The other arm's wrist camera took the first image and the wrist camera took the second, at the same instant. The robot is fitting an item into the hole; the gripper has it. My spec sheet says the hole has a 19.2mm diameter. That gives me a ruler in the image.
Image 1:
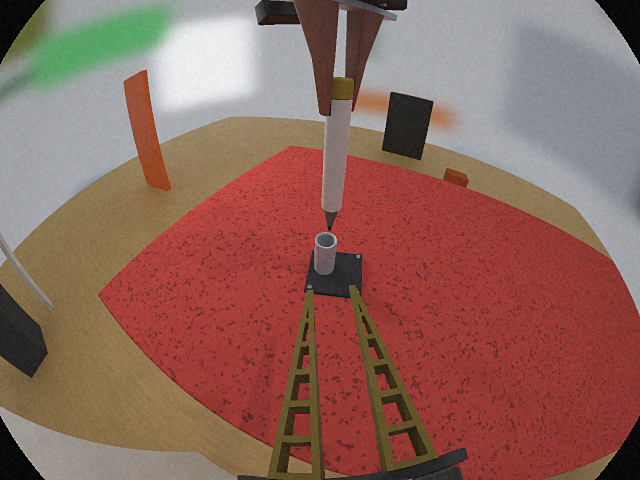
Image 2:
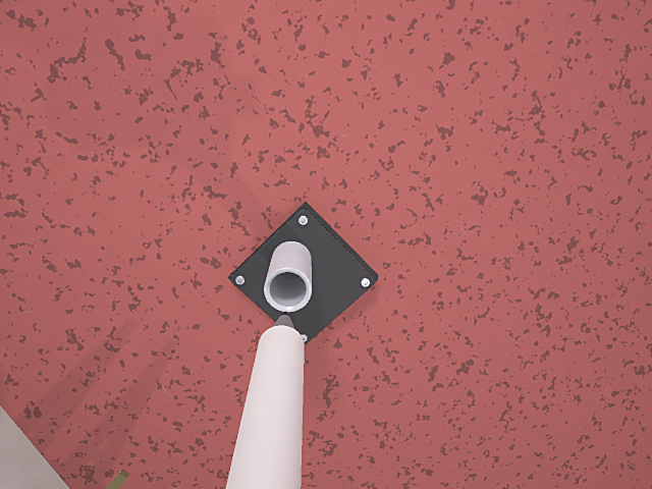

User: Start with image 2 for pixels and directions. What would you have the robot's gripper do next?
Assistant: Shift the item 4.3 mm toward the camera. Then push it straight in.
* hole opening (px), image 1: [326, 239]
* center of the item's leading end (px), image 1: [329, 230]
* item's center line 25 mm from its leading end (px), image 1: [330, 211]
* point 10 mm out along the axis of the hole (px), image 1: [326, 233]
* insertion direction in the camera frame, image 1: [-0.03, 0.68, 0.73]
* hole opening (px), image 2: [287, 290]
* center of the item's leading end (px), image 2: [285, 312]
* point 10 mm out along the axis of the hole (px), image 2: [286, 298]
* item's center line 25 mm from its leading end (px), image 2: [282, 337]
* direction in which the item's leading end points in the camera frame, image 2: [-0.03, -0.27, 0.96]
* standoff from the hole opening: 17.9 mm
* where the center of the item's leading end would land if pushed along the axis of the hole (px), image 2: [287, 298]
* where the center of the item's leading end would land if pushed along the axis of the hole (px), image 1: [328, 242]

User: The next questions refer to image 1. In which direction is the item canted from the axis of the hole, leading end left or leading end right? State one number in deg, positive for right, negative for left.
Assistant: 0

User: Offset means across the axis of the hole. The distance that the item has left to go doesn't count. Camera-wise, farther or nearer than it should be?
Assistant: Nearer

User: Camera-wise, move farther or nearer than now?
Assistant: Farther
